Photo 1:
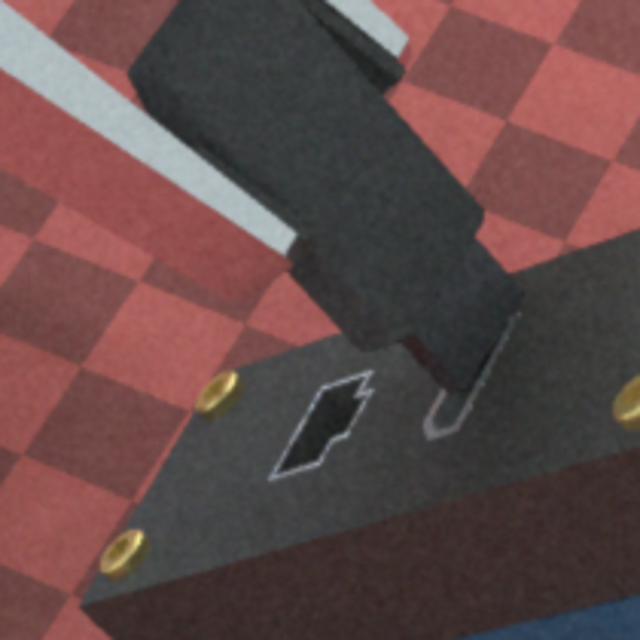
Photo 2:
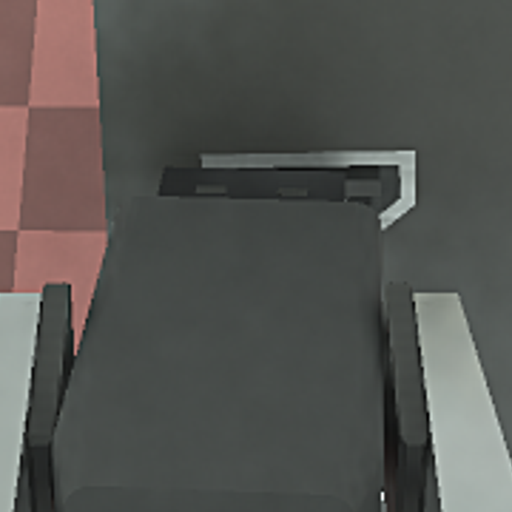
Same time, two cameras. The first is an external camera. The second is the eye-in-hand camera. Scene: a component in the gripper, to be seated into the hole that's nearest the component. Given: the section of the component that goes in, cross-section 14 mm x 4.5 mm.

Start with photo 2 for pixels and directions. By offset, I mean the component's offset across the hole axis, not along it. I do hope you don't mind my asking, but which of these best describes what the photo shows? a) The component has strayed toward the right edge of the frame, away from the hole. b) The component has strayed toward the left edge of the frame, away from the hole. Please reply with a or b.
b
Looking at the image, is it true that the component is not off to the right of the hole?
Yes
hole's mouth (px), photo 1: [467, 378]
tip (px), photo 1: [482, 345]
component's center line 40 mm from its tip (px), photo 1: [225, 62]
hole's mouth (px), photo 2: [308, 194]
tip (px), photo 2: [254, 194]
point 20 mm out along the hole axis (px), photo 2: [310, 316]
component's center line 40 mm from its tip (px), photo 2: [217, 479]
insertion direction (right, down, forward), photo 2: [0.03, -0.33, 0.94]
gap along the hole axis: 0.4 mm
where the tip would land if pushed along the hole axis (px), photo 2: [254, 192]
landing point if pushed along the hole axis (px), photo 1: [484, 348]
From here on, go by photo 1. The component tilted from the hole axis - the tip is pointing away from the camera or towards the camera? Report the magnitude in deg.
towards, 1 deg
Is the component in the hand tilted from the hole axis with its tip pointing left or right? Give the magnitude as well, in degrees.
left, 2 deg
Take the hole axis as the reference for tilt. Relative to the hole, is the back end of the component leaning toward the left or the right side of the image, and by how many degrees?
Toward the right side, 2 degrees
